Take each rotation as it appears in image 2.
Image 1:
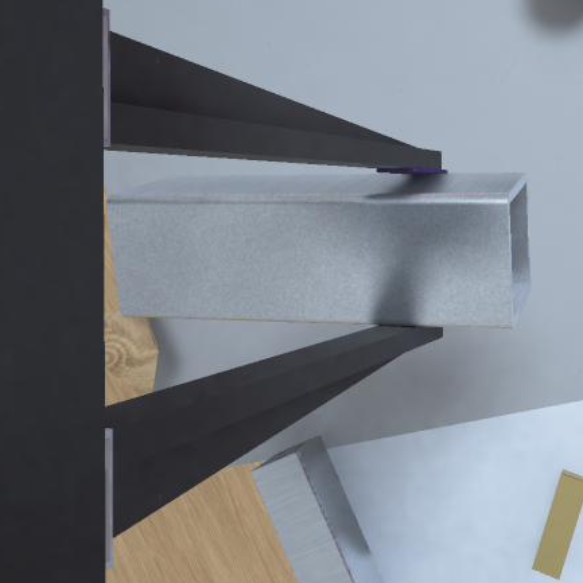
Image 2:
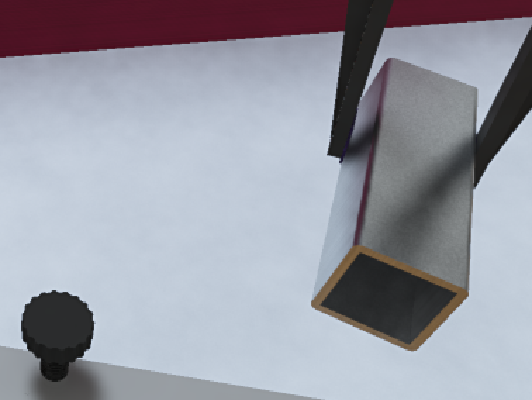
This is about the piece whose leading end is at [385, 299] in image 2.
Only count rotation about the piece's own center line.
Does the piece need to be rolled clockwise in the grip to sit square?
no
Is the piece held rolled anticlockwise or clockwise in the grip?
clockwise
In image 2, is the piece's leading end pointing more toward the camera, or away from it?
toward
